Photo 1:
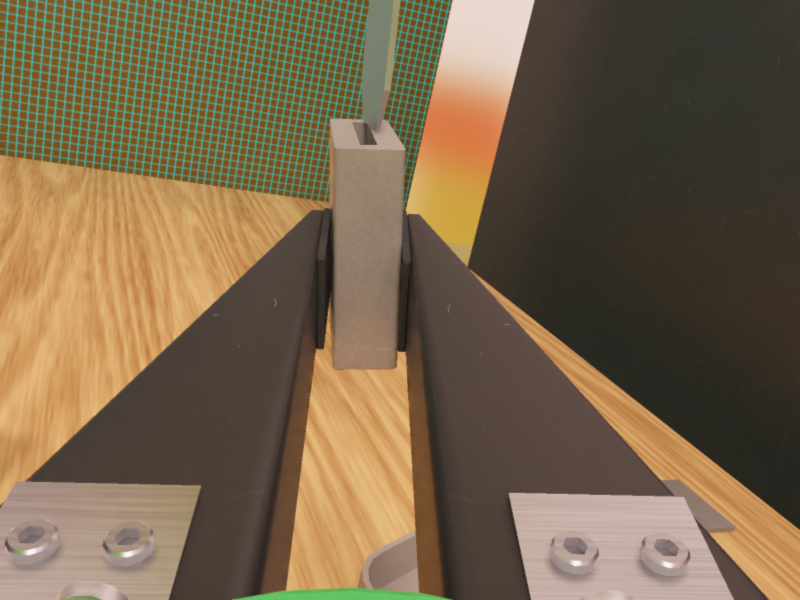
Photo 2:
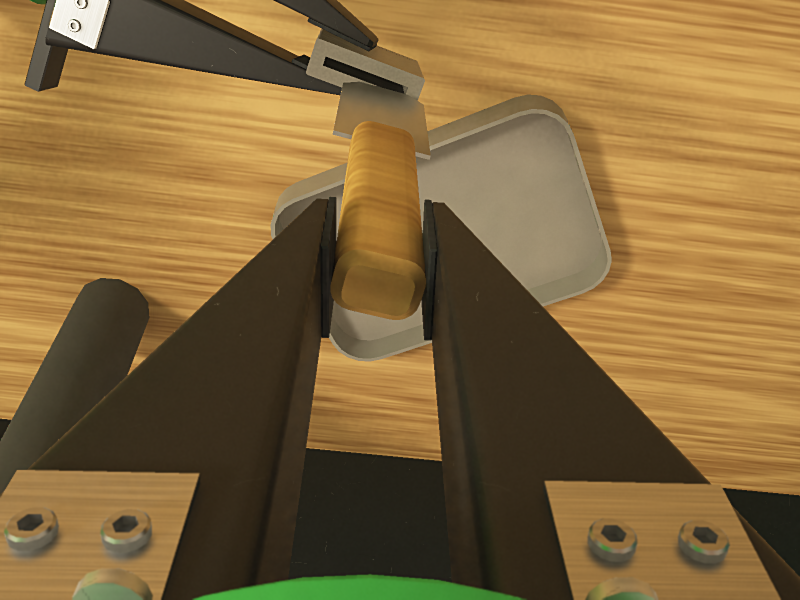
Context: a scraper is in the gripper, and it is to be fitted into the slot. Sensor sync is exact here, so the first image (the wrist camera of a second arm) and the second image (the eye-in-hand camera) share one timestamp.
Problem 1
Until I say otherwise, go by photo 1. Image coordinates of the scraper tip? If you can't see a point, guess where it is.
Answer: (370, 125)
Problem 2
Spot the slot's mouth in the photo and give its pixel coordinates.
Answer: (363, 132)
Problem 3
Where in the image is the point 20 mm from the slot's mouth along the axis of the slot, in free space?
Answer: (366, 17)
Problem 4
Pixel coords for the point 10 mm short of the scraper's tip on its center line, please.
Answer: (376, 72)
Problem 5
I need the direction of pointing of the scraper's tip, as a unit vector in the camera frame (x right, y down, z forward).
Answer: [-0.12, 0.94, 0.33]
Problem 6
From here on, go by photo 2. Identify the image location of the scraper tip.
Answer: (383, 89)
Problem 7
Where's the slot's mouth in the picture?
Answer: (365, 76)
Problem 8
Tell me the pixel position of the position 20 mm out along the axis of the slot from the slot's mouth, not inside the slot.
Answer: (365, 87)
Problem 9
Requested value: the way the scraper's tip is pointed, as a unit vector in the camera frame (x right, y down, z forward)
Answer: [-0.01, -0.48, 0.88]
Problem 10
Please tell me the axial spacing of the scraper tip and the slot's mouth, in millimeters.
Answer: 0
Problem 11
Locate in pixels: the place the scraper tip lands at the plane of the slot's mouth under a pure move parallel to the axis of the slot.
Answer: (383, 88)
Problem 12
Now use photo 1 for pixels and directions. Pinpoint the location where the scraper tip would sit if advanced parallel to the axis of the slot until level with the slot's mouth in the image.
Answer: (370, 127)
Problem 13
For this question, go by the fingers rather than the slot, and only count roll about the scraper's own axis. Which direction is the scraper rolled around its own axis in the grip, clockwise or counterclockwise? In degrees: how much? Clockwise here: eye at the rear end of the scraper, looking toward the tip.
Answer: 13.3 degrees clockwise
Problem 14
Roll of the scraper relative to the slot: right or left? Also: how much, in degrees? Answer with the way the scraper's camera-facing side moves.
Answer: 5.2 degrees right
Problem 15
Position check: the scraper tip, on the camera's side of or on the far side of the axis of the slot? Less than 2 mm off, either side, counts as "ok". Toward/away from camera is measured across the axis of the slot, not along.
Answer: Far side
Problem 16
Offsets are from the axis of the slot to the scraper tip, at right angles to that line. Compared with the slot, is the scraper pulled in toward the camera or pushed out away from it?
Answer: Pushed out
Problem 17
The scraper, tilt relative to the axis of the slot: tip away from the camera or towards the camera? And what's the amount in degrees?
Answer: 0.4 degrees towards
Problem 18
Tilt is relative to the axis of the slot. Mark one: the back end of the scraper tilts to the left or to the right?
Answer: right
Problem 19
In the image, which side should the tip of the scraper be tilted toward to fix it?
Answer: Right
